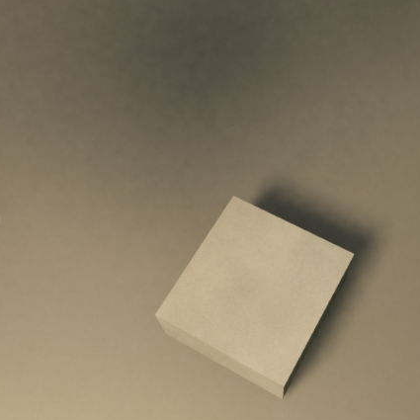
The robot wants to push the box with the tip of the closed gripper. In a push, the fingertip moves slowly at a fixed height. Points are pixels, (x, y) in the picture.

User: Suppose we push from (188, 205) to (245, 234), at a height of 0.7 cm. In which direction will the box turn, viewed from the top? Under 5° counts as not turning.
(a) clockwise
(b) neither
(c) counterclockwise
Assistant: a
